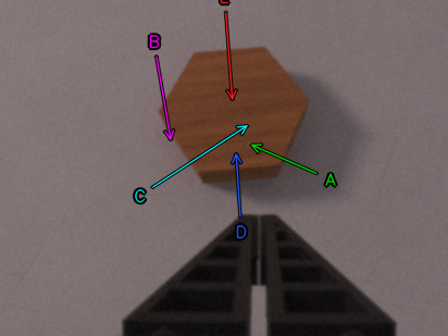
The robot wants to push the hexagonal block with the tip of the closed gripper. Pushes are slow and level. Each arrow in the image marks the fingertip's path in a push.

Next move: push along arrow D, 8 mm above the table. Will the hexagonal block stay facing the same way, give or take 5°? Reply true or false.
true
